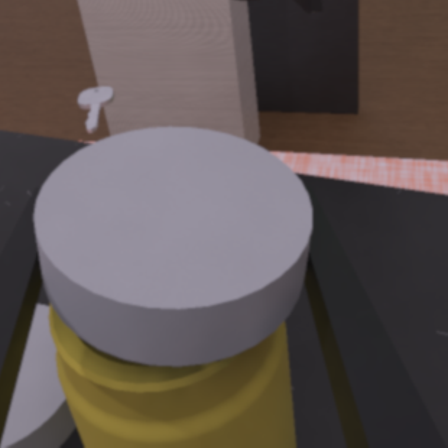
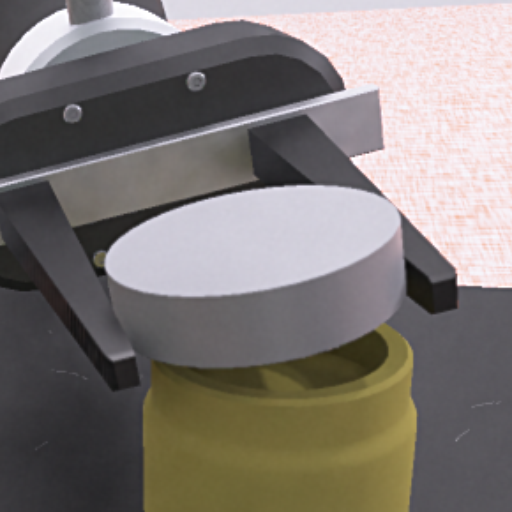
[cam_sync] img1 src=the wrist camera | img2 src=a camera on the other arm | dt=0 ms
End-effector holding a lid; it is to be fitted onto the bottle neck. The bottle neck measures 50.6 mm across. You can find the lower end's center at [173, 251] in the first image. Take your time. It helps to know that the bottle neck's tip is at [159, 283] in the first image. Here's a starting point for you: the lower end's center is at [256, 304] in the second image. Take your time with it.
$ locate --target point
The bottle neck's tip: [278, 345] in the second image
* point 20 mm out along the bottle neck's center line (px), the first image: [143, 214]
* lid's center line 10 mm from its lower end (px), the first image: [173, 215]
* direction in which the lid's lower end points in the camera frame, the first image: [0.00, 0.87, 0.48]
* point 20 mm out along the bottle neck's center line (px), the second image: [282, 251]
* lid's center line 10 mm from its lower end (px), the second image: [249, 258]
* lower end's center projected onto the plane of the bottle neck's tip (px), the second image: [255, 347]
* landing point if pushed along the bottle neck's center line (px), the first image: [179, 282]

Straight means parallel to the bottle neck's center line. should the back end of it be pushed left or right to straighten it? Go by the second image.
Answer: right

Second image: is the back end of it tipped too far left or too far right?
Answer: left

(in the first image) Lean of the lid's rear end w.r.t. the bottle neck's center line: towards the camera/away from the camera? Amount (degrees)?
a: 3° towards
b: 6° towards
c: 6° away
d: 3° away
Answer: a

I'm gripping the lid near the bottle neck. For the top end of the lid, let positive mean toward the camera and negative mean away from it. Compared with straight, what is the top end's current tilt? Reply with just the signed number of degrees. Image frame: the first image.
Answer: 3
